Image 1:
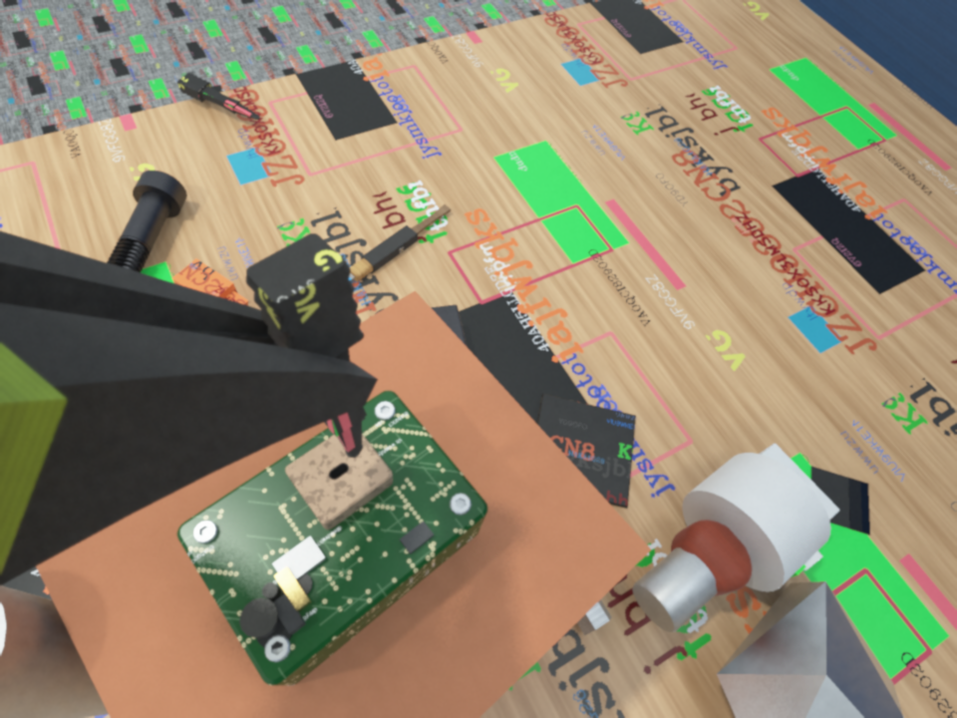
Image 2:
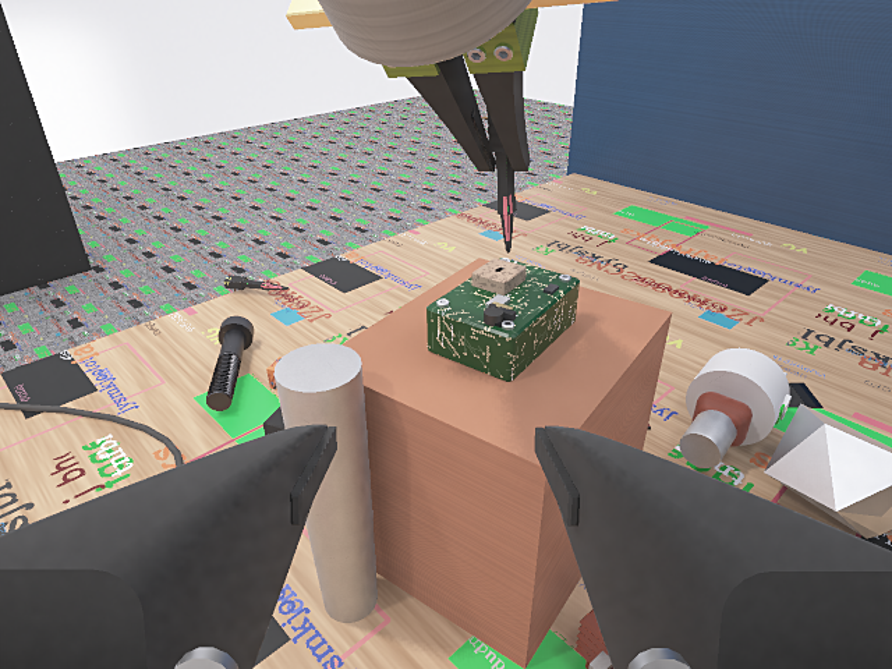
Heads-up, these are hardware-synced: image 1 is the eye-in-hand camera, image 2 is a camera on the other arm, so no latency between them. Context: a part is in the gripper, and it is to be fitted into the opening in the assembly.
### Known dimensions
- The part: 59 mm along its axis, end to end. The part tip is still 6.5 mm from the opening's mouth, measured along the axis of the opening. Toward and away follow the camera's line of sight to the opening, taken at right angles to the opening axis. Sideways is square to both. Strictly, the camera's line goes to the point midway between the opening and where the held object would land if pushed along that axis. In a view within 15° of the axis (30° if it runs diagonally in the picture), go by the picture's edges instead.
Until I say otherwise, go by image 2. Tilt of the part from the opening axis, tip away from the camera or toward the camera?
Toward

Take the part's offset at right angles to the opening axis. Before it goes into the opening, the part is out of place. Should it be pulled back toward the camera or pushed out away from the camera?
Pulled back

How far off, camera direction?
3.0 mm too far from the camera.

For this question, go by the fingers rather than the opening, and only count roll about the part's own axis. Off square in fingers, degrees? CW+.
+12°

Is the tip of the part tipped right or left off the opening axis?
Right

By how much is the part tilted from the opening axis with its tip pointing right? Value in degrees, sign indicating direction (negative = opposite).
5

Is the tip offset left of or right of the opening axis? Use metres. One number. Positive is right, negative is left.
0.0035

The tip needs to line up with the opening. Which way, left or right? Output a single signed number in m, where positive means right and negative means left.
-0.0035
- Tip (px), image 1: (356, 455)
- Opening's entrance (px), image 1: (338, 471)
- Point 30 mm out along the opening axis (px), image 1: (320, 417)
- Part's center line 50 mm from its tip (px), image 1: (309, 310)
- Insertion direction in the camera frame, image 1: [-0.09, 0.47, 0.88]
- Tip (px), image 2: (508, 252)
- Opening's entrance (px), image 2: (499, 269)
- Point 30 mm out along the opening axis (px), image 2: (502, 200)
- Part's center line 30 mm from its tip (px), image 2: (505, 180)
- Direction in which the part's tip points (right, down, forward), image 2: [0.08, 0.88, 0.47]
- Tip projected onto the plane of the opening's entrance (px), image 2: (507, 266)
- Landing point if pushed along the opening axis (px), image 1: (358, 465)

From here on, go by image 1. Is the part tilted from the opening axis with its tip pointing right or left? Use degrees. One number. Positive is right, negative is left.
1

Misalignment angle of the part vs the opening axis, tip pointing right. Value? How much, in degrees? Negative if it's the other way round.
1
